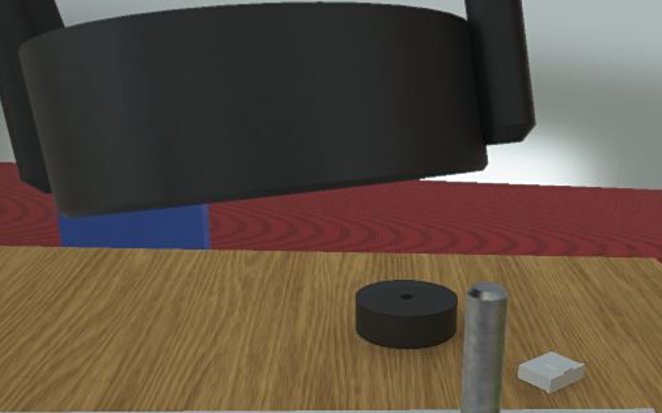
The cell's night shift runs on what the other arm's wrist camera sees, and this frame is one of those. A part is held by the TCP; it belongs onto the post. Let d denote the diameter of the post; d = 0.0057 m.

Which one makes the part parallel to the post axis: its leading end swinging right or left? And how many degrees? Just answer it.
Left, 9°

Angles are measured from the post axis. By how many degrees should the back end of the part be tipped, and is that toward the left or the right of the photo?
9°, toward the right.

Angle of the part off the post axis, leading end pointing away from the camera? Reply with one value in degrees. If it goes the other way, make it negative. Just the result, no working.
-13

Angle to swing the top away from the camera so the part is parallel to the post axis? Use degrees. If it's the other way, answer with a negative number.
-13
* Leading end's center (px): (290, 192)
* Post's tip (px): (487, 286)
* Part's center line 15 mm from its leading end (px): (268, 72)
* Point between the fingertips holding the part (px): (287, 167)
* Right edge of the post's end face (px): (502, 287)
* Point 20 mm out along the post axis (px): (496, 139)
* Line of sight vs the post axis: 70°
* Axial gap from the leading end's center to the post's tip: 10.8 mm
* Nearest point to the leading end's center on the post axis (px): (492, 210)
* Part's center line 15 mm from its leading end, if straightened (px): (286, 72)
